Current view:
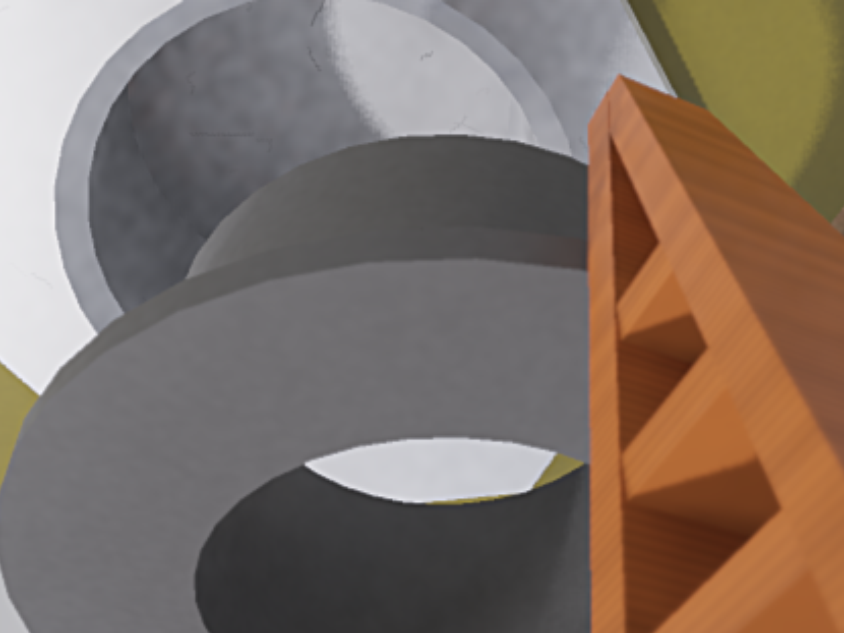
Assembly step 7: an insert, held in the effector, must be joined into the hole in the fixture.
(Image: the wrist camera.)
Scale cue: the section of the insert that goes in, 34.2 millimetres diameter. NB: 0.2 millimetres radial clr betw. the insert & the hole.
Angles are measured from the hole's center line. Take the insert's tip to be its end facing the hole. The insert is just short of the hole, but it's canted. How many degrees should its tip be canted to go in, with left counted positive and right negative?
+5°
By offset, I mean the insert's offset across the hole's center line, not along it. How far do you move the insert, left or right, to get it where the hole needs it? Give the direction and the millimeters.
7.5 mm left
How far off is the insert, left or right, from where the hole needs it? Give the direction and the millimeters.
7.5 mm right
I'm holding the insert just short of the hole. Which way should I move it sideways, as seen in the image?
Left.
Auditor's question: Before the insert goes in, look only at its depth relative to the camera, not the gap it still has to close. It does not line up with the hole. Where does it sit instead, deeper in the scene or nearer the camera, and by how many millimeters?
Deeper in the scene, 0.9 mm
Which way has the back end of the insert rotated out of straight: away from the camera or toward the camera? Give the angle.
Away from the camera, 8°
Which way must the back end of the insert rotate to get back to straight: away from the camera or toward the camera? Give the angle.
Toward the camera, 8°
